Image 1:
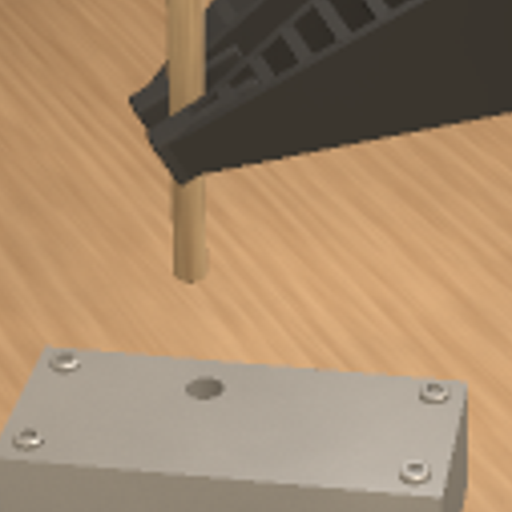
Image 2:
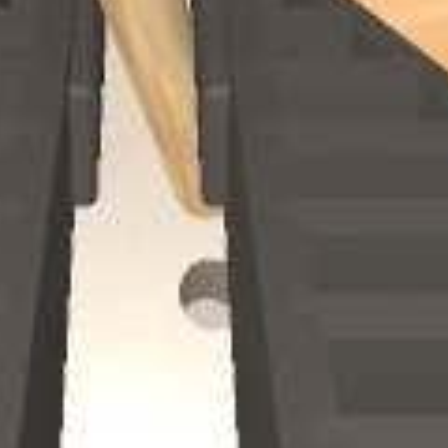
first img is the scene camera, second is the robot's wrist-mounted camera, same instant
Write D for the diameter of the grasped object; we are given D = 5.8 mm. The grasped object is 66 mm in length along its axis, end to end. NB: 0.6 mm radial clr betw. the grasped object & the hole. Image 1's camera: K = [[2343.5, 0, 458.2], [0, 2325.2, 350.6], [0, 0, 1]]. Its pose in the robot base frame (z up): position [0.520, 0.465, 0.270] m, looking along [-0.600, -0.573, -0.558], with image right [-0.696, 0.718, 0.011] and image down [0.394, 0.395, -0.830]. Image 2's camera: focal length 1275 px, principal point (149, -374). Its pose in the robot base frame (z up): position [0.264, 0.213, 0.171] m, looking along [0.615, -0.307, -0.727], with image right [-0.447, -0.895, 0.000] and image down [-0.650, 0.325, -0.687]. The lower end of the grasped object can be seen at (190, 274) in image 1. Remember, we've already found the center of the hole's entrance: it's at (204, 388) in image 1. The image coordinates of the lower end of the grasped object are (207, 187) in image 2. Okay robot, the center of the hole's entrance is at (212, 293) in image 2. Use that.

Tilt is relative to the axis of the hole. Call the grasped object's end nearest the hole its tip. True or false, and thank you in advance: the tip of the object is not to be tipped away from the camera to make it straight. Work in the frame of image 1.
True
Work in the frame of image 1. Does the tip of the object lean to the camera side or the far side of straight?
It leans to the far side, by 9°.
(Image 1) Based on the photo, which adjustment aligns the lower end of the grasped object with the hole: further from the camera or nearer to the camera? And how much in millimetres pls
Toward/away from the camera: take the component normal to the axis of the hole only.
further, 1.6 mm
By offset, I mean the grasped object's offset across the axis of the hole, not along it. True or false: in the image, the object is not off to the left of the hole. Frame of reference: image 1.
False
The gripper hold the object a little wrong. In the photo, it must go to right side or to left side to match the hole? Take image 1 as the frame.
Right side
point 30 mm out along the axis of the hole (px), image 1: (196, 249)
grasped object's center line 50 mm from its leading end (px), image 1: (185, 40)
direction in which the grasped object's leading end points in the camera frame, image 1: [-0.06, 0.74, 0.67]
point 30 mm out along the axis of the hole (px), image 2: (224, 189)
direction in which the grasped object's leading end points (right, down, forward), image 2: [0.16, 0.68, 0.72]
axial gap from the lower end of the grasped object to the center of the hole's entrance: 25.9 mm
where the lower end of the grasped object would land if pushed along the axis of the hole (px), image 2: (199, 277)
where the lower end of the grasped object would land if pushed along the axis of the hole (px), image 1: (197, 394)
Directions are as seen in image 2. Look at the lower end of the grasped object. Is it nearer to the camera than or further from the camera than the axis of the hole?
further
